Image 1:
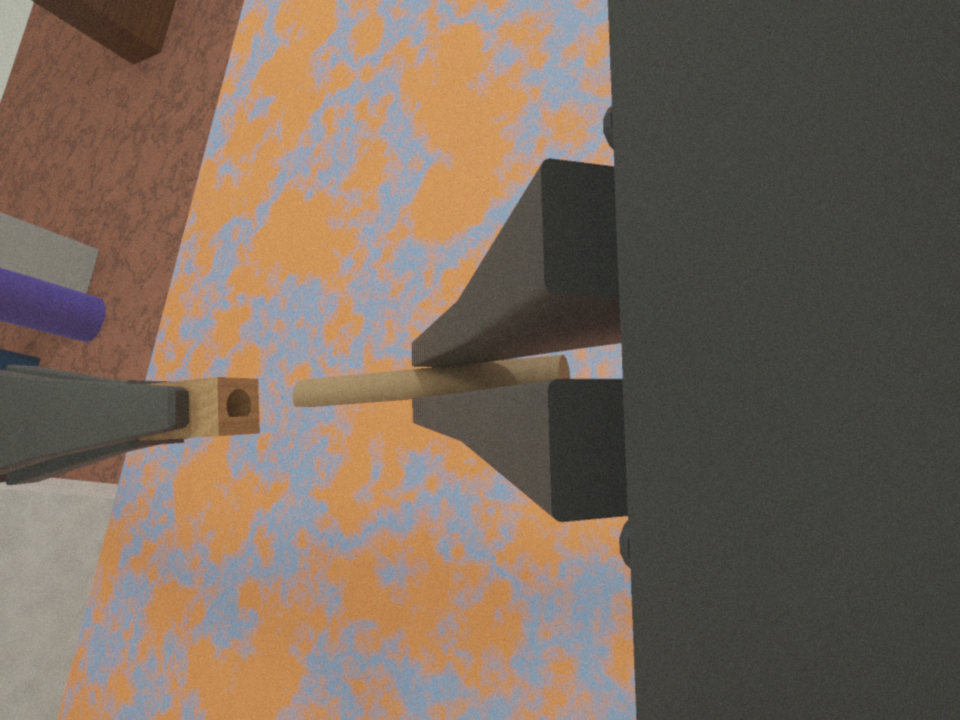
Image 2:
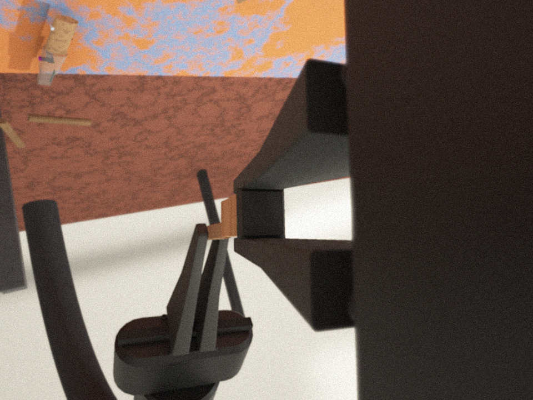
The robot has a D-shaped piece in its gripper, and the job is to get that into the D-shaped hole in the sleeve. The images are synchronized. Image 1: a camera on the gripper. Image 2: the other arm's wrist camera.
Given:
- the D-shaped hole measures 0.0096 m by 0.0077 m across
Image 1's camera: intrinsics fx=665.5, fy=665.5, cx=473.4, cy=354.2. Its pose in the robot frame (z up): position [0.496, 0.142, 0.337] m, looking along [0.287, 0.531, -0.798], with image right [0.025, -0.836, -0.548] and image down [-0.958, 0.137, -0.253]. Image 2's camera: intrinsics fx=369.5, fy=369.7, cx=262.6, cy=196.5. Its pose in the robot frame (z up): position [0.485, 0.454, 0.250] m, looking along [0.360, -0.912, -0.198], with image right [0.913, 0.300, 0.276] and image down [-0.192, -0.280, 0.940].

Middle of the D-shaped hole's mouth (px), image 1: (239, 406)
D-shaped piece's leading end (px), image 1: (303, 397)
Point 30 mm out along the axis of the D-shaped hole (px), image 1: (329, 398)
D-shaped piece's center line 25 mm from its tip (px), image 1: (388, 390)
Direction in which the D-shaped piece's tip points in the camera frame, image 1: [-0.92, 0.09, 0.39]
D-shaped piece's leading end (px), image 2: (226, 230)
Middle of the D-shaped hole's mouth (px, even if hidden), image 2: (238, 219)
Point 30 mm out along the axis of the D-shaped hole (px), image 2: (222, 222)
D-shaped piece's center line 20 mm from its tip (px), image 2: (217, 231)
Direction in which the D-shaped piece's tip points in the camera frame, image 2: [0.34, -0.12, -0.93]
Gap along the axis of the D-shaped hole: 25 mm
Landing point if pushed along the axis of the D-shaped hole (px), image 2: (239, 228)
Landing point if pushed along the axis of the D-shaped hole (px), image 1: (228, 403)
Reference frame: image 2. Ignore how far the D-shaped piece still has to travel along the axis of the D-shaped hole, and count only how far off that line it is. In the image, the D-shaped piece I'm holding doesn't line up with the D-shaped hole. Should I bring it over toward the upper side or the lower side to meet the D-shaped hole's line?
upper
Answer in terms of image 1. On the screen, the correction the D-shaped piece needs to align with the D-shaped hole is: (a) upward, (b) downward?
(b) downward
